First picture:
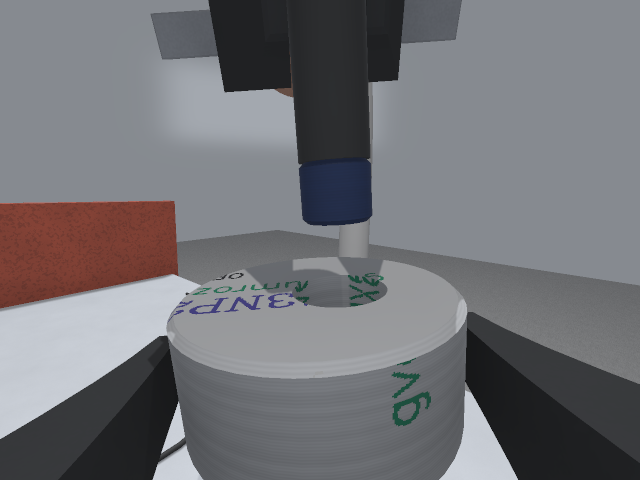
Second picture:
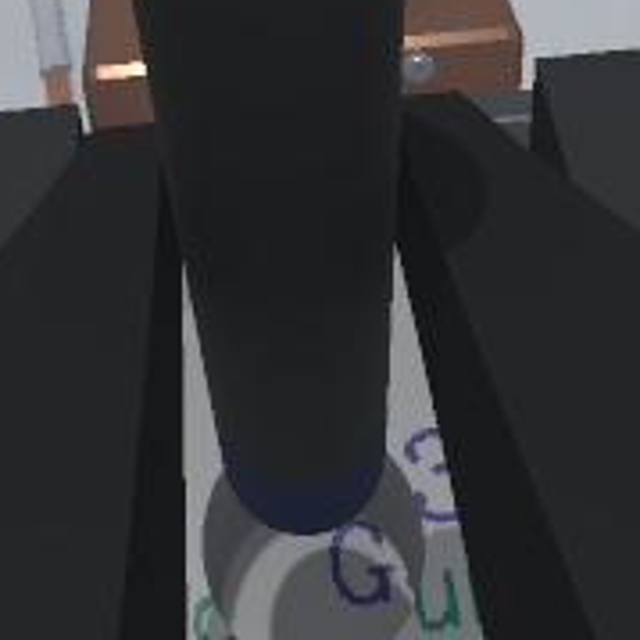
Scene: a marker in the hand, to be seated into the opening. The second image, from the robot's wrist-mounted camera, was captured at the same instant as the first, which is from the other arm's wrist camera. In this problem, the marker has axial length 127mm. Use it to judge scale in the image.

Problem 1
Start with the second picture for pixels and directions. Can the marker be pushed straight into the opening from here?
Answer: Yes. It's lined up and straight, so guide it straight in.
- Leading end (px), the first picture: [337, 221]
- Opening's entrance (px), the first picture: [339, 289]
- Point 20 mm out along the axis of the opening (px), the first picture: [334, 203]
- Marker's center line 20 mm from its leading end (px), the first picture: [332, 124]
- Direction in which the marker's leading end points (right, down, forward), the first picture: [0.07, 0.98, 0.19]
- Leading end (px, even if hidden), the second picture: [303, 445]
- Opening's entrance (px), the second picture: [312, 536]
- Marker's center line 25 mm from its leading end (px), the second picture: [293, 315]
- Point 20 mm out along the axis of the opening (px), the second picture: [307, 457]
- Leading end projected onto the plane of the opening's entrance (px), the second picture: [308, 510]
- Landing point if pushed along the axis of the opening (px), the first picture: [341, 292]
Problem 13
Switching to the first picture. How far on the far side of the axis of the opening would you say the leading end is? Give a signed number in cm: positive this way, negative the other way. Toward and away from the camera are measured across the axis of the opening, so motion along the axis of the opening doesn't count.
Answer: -0.2
